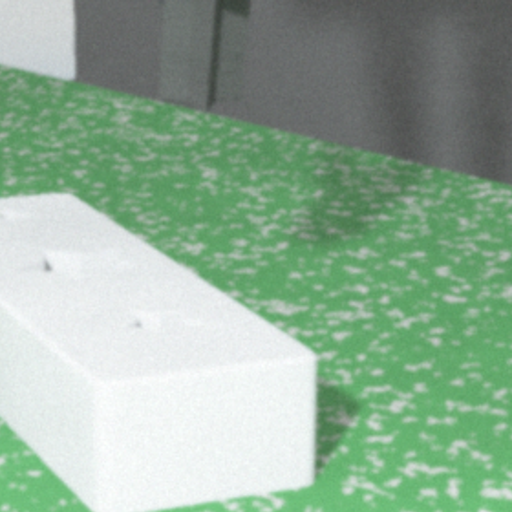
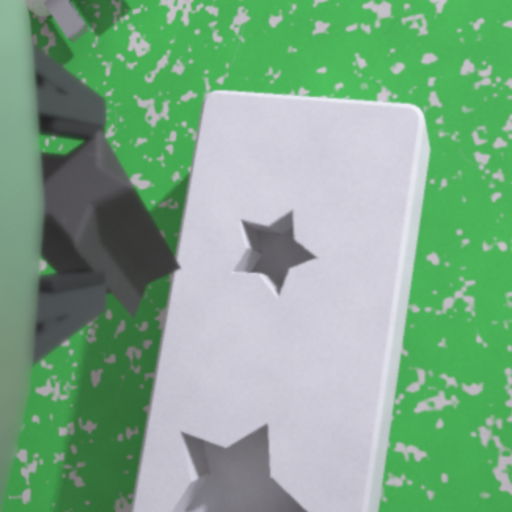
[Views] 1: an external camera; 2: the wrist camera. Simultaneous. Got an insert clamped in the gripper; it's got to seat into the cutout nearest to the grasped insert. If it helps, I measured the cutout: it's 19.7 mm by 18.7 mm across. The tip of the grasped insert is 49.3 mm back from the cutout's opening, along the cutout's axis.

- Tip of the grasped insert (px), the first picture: (197, 94)
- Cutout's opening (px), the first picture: (161, 321)
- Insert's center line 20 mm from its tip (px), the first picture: (203, 14)
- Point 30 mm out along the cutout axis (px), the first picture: (160, 192)
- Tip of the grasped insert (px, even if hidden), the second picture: (127, 266)
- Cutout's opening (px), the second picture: (271, 251)
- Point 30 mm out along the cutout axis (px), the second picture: (236, 234)
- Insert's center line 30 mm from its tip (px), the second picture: (70, 188)
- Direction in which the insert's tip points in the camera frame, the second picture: [0.25, 0.45, 0.86]
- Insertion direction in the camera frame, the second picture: [0.36, 0.16, 0.92]
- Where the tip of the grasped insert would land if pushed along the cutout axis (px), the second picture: (209, 286)
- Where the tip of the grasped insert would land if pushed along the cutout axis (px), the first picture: (197, 303)

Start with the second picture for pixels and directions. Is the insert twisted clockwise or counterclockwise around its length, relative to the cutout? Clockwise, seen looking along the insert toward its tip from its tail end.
Counterclockwise

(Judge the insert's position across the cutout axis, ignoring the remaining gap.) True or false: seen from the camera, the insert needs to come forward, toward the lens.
True

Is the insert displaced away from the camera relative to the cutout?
Yes

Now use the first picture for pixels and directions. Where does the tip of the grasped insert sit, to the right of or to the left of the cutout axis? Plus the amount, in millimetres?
Right, 8 mm

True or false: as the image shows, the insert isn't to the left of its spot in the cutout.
True
